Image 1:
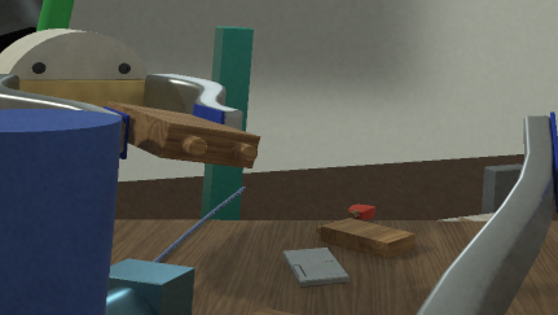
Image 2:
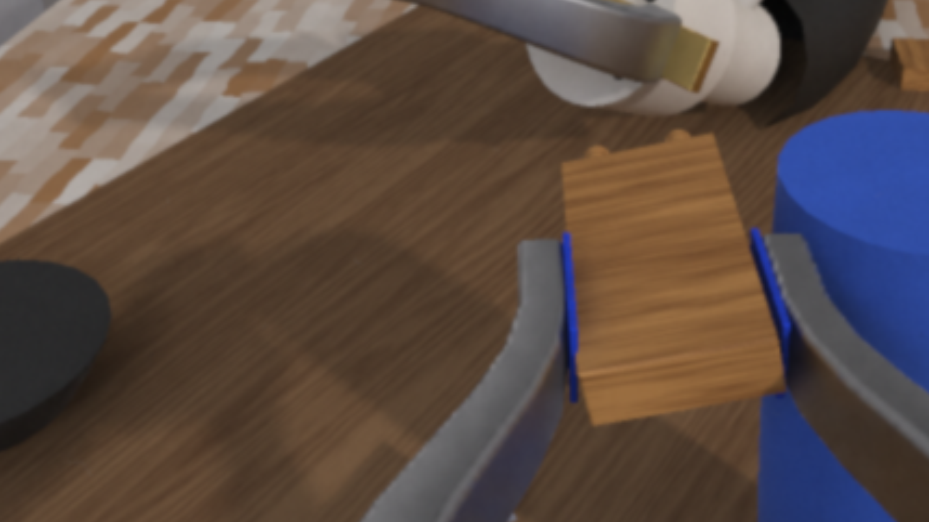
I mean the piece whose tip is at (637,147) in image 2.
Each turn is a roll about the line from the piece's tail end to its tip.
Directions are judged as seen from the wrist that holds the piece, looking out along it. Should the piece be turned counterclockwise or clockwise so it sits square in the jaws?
clockwise

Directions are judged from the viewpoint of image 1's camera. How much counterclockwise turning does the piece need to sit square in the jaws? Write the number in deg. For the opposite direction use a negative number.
11

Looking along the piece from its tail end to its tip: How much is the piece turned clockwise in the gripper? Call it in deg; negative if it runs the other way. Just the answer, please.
-11

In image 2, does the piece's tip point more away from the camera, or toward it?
away
